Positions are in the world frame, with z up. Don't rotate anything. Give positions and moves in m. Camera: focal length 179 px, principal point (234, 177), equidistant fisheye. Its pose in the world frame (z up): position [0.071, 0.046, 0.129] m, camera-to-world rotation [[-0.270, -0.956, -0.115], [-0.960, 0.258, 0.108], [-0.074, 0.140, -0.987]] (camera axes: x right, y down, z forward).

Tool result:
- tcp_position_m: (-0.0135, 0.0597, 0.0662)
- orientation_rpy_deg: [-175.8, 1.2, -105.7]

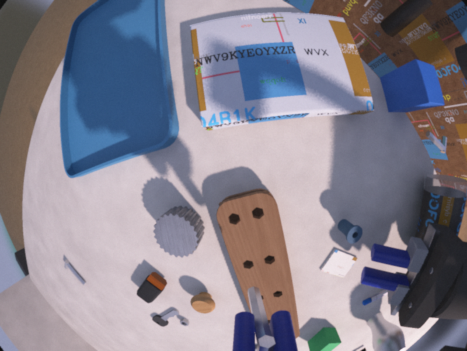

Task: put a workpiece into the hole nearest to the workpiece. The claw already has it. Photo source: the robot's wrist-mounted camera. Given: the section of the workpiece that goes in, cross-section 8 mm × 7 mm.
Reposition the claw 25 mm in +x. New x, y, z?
(0.0115, 0.0597, 0.0662)
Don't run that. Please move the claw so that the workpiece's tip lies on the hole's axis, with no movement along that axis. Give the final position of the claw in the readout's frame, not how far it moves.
(-0.0108, 0.0626, 0.0662)
